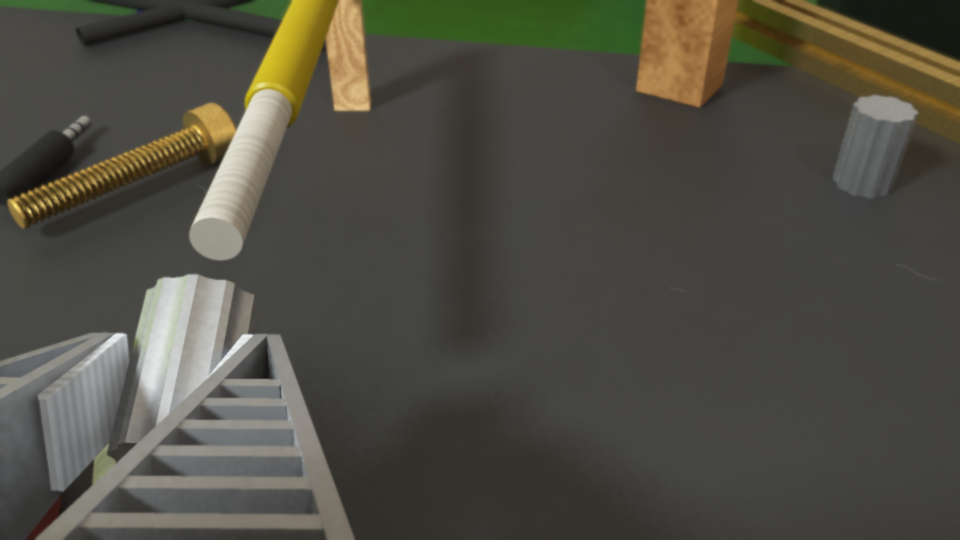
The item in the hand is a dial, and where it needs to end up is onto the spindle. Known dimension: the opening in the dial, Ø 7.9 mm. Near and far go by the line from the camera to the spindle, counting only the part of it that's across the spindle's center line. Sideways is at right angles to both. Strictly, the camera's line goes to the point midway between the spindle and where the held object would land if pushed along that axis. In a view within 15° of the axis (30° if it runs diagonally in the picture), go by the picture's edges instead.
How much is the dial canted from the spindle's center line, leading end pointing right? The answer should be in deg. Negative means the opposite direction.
-9

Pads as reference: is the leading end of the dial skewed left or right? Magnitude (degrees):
0°

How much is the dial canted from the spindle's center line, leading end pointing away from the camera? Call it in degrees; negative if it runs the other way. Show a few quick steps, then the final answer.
If it were straight, the dial would be seen about 43° from end-on
It's seen about 63° from end-on
Its tail end leans 63 - 43 = 20° away from the camera, so its leading end points towards the camera
Answer: -20

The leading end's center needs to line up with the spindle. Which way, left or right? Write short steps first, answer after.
Leading end at [205, 302], spindle at [215, 239]
Gap along the axis ≈ 13.4 mm
Pushed straight on, it lands at [228, 244]
Its miss has a component of 13.5 px right
Scale that way ≈ 7.2 px/mm
Offset = 13.5 / 7.2 = 1.9 mm
Answer: left

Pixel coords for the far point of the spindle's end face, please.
[208, 258]

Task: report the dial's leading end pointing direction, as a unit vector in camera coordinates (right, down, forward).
[0.01, -0.85, 0.52]
